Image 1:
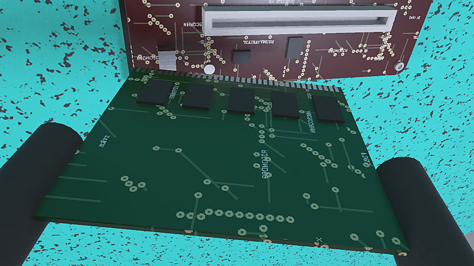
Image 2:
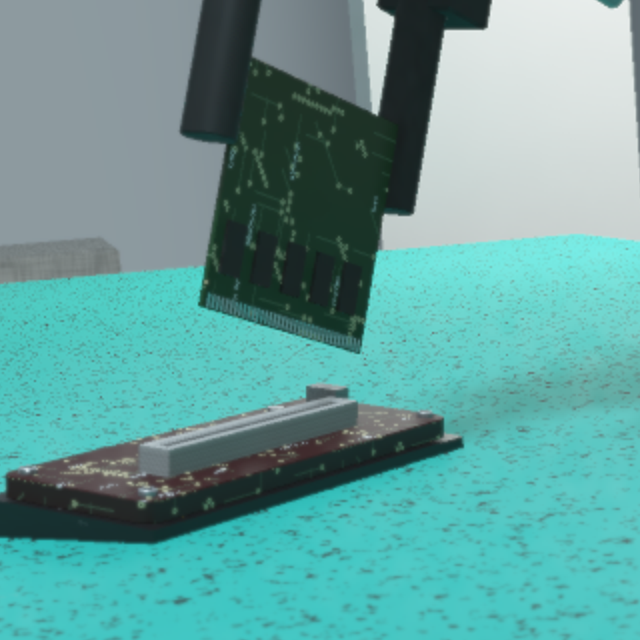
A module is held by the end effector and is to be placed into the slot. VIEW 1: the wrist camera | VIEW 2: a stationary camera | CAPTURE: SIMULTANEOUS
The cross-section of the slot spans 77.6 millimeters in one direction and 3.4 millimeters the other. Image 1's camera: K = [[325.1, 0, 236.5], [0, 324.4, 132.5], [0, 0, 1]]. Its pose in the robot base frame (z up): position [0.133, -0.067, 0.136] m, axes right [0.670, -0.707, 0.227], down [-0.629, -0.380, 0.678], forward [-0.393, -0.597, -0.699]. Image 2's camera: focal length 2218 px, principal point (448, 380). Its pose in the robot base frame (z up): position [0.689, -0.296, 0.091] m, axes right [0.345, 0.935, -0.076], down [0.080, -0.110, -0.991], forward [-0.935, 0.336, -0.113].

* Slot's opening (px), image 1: (305, 22)
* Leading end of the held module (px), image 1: (238, 78)
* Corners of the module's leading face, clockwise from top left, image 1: (139, 66), (336, 86), (335, 90), (140, 70)
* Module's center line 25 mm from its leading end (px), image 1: (234, 116)
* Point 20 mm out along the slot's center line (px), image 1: (328, 39)
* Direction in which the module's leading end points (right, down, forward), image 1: [0.05, -0.60, 0.80]
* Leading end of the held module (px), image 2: (283, 331)
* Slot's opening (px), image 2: (254, 421)
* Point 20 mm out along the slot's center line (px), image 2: (255, 346)
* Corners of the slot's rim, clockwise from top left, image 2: (156, 444), (332, 399), (342, 401), (167, 446)
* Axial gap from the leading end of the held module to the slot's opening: 18.5 mm
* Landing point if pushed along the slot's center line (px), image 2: (282, 397)
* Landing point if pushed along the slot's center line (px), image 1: (227, 58)

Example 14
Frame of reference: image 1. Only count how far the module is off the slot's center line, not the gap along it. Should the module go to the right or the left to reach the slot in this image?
The right

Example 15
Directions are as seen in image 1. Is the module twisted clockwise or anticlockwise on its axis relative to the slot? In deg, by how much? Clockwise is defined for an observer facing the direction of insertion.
Clockwise, 1°

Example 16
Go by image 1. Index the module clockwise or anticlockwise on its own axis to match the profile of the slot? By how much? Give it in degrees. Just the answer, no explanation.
Anticlockwise, 1°

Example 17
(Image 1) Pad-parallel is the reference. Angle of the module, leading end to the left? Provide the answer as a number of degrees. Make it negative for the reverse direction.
0

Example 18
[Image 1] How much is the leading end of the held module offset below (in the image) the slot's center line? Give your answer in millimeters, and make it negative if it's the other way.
12.3

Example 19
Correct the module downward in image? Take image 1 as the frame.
No

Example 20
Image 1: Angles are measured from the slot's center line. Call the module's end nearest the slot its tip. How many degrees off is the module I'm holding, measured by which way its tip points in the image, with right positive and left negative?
17°

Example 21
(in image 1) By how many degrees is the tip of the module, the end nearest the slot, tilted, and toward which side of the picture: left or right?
17° to the right
